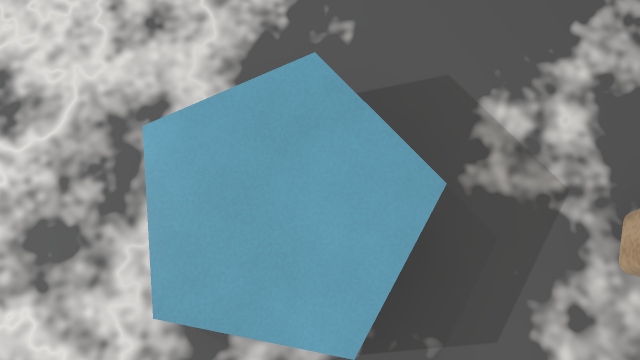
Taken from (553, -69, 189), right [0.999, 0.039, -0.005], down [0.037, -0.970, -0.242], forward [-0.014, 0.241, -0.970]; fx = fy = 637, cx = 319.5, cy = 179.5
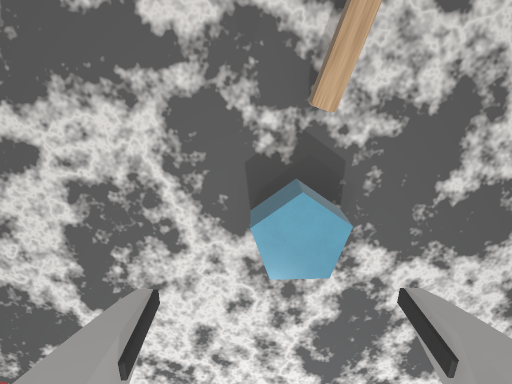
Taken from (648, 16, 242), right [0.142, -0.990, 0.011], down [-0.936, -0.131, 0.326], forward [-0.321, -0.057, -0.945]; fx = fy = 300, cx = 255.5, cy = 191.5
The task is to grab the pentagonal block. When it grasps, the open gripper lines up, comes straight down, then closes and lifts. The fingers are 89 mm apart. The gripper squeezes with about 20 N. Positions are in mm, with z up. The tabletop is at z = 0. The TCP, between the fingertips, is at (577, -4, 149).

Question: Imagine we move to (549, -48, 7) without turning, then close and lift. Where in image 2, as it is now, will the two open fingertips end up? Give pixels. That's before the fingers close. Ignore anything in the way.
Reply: (258, 220) and (362, 220)

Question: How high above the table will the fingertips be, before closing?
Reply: 7 mm

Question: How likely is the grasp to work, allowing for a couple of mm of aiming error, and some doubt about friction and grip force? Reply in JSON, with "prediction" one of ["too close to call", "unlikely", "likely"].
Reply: {"prediction": "unlikely"}

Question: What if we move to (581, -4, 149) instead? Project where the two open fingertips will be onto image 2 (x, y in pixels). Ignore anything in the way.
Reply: (159, 286) and (401, 285)

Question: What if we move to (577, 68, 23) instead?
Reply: (112, 176) and (230, 176)

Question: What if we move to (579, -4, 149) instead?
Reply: (159, 290) and (399, 289)

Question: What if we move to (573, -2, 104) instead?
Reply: (180, 244) and (352, 243)
